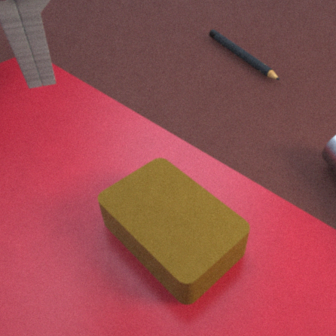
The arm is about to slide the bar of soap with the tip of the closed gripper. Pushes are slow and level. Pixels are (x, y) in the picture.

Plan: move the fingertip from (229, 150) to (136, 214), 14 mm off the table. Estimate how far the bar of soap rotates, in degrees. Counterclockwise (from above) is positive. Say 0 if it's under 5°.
43
